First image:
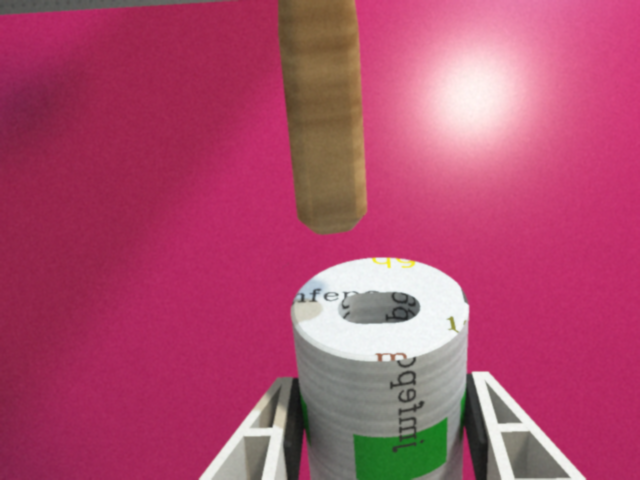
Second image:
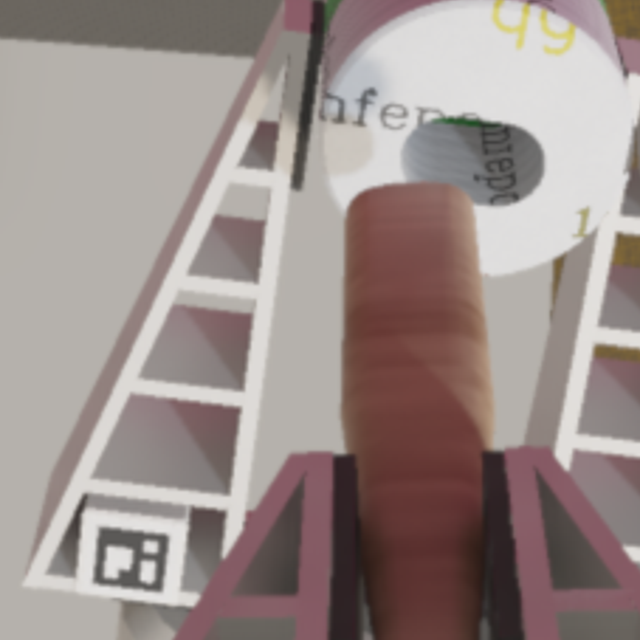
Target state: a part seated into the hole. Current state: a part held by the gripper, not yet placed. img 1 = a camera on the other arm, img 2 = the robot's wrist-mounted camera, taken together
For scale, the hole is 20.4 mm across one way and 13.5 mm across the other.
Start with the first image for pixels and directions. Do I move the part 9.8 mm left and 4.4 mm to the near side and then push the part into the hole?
Not yet. That move goes the wrong way. Roll the part 11° clockwise, as seen from its rear end. Shift the part 9.8 mm right and 4.4 mm to the near side. Then slide it straight in.
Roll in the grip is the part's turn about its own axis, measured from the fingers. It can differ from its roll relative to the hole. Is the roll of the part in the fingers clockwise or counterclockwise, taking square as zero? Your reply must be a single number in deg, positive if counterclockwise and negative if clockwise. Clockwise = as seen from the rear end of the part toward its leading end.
1
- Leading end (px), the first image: (333, 227)
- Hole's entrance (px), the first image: (378, 307)
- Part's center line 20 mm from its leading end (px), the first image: (327, 148)
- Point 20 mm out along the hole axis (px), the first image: (375, 236)
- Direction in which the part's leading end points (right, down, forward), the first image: [0.08, 0.87, 0.48]
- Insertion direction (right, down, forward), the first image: [0.08, 0.87, 0.48]
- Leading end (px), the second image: (409, 201)
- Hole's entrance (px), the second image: (472, 162)
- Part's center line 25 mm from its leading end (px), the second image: (413, 308)
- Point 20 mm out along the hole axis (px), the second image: (480, 236)
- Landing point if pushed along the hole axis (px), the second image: (406, 127)
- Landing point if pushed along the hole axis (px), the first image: (338, 299)
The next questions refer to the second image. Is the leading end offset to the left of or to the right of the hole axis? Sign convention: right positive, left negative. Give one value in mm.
-8.8
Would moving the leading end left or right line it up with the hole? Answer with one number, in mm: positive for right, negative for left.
8.8
